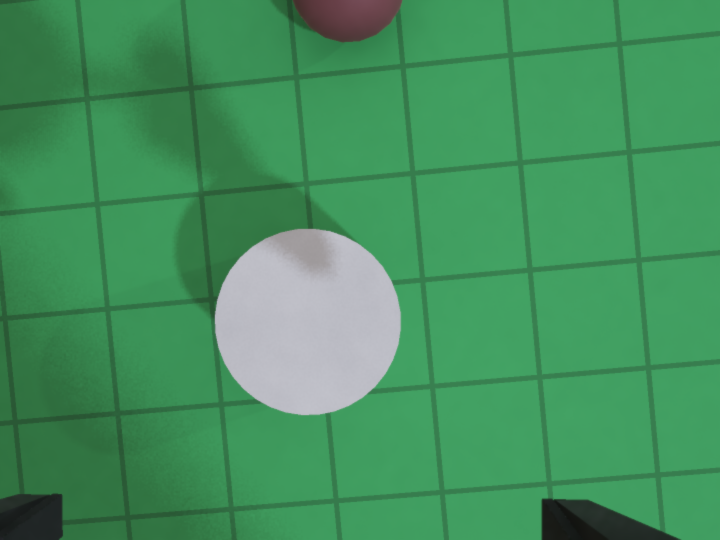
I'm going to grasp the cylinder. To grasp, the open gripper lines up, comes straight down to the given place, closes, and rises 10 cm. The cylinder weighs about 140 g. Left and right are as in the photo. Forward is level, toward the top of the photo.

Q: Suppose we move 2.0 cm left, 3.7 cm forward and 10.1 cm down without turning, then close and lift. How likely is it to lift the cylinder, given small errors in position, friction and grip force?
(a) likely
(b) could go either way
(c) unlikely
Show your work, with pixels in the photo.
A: Open fingertips: (158, 299) and (410, 299)
Their height above the table: 3.1 cm
Way in: clear.
The fingers overlap it by 1.5 cm from their tips.
Width at the pads: 6.4 cm
Once gripped, the pads press on it about 5° from head-on.
Weight: about 140 g
Center of mass: (314, 316), 0.7 cm horizontally from the middle of where it's gripped
The pads can hold that.
Answer: a

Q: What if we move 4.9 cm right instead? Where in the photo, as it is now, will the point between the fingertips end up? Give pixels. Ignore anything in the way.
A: (547, 520)

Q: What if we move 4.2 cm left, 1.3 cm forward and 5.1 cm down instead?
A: (179, 393)

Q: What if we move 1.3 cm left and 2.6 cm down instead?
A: (260, 470)

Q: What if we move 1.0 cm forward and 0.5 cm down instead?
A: (302, 456)

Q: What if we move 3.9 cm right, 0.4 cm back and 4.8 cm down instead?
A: (461, 458)
